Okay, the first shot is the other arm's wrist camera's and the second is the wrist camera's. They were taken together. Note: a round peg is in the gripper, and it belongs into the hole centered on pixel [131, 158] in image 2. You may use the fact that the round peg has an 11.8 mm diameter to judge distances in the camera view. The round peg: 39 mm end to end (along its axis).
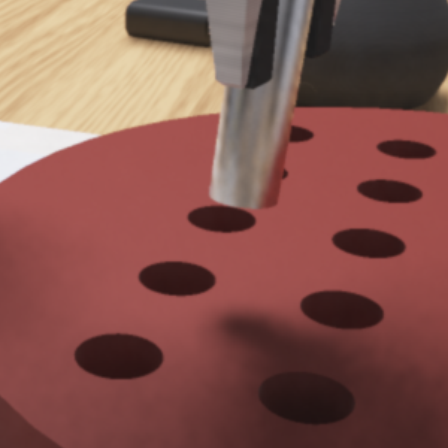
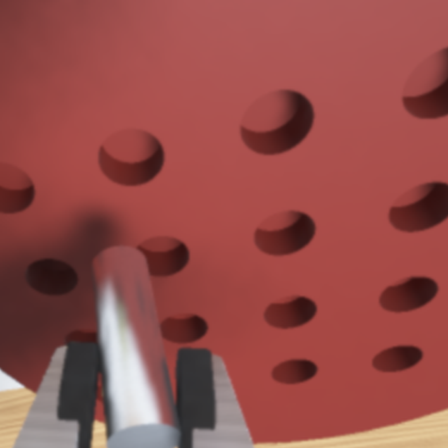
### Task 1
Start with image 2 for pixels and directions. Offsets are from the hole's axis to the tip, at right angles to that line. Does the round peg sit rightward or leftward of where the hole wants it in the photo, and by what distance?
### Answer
Leftward, 2 mm
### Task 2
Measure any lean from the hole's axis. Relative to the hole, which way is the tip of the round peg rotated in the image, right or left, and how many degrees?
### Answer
Left, 7 degrees
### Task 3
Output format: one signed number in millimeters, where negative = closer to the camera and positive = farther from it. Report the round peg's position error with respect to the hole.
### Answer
14
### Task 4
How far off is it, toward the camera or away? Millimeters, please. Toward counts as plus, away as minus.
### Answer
-14 mm
